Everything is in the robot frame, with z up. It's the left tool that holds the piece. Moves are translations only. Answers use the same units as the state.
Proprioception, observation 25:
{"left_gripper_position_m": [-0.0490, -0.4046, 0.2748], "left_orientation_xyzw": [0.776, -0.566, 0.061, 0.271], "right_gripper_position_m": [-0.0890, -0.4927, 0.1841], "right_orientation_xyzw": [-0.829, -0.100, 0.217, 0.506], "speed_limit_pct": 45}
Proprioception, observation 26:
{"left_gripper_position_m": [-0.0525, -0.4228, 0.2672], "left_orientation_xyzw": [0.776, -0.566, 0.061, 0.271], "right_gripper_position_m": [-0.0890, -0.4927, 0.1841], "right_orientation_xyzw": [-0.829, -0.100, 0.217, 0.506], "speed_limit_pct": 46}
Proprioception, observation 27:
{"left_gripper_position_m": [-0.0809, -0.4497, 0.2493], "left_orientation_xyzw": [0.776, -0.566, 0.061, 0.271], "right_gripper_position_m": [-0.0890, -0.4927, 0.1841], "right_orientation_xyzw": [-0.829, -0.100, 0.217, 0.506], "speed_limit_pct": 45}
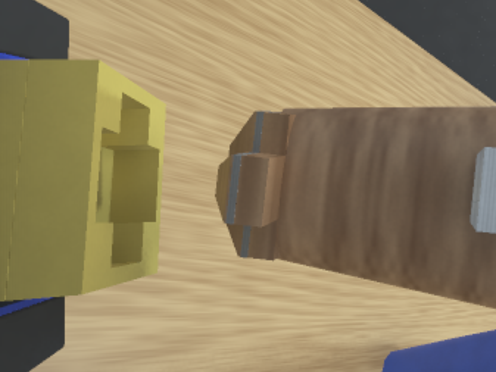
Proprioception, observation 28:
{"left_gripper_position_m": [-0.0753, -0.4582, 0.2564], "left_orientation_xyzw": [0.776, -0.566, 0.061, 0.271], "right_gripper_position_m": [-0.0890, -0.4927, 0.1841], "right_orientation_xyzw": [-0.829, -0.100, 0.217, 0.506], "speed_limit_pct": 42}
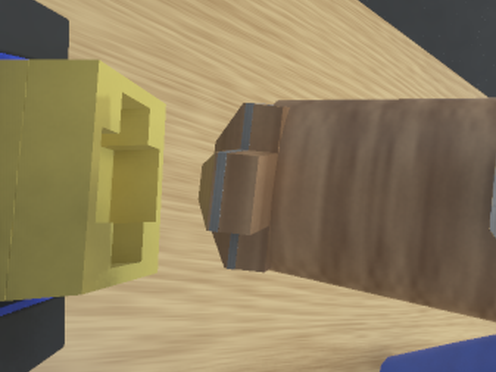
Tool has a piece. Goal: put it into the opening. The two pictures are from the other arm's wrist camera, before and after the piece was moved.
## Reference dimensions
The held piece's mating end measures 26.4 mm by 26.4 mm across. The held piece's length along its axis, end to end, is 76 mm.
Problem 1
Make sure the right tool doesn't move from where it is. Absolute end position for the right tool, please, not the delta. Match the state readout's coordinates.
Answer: [-0.0890, -0.4927, 0.1841]
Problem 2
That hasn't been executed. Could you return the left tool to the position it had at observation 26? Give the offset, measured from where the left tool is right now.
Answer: [0.0228, 0.0354, 0.0108]
